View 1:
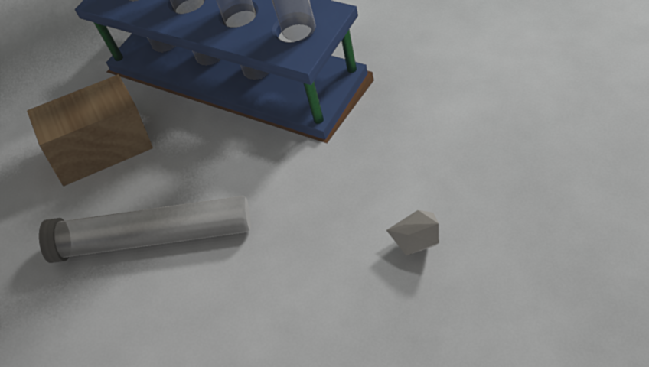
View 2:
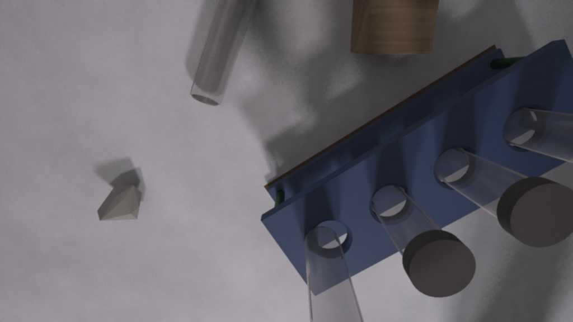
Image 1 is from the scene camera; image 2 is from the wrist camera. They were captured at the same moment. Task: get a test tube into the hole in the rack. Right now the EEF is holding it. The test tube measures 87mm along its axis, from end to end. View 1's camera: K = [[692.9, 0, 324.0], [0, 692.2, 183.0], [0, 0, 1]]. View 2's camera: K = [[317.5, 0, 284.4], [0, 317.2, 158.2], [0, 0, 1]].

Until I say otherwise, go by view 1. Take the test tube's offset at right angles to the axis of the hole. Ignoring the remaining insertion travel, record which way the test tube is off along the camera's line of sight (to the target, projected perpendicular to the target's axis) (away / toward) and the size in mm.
Toward, 3.4 mm
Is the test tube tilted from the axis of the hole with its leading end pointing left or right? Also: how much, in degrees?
1 deg right
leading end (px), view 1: (299, 29)
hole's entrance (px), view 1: (293, 26)
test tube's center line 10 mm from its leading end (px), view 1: (294, 13)
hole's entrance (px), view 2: (330, 239)
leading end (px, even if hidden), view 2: (321, 241)
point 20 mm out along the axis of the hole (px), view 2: (336, 264)
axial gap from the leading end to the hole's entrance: 0.3 mm
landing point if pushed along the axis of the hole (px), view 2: (321, 241)
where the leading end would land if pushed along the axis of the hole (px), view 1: (299, 30)
